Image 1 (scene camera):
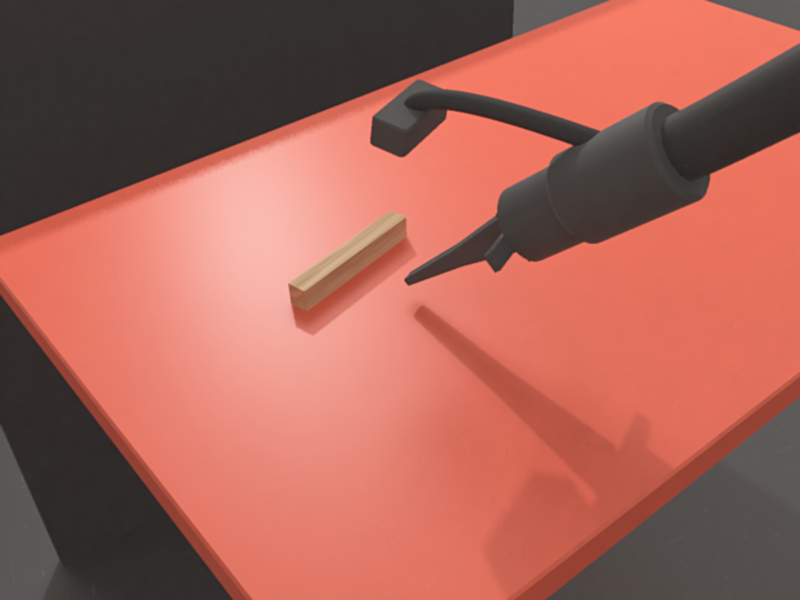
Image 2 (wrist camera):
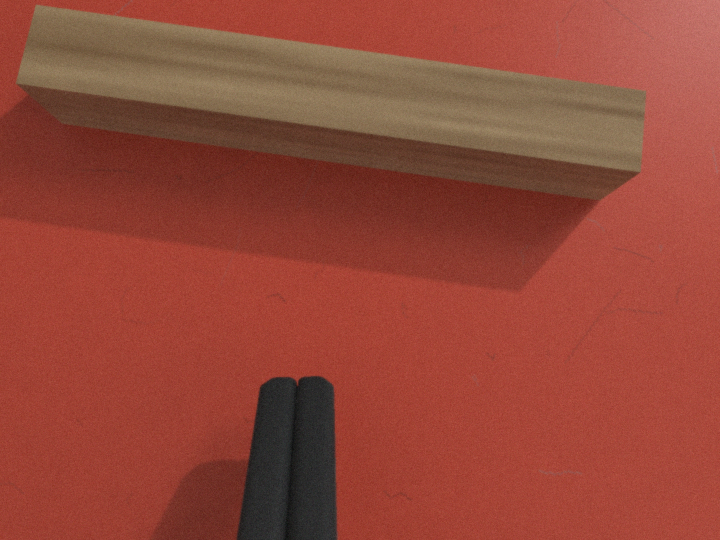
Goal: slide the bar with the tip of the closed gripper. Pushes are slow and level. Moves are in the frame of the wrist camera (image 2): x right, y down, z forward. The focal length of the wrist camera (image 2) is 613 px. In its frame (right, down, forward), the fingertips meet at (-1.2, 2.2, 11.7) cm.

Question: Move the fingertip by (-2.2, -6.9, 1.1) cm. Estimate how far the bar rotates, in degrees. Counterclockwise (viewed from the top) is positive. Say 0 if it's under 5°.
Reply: -16

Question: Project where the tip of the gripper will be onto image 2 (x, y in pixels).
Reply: (199, 46)

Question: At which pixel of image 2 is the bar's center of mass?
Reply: (334, 108)
